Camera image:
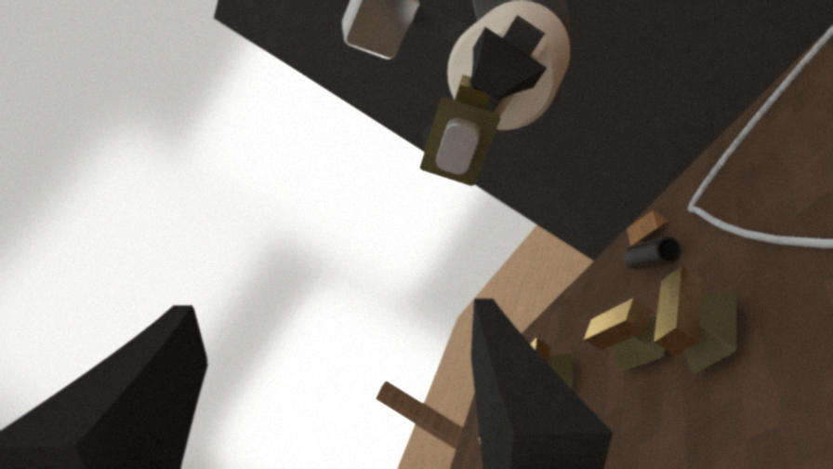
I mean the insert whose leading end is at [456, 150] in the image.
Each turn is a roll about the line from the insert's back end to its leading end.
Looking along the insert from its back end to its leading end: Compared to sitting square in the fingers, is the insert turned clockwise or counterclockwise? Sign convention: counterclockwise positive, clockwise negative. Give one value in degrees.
-12
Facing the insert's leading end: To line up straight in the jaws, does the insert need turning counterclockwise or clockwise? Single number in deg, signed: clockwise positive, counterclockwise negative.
12
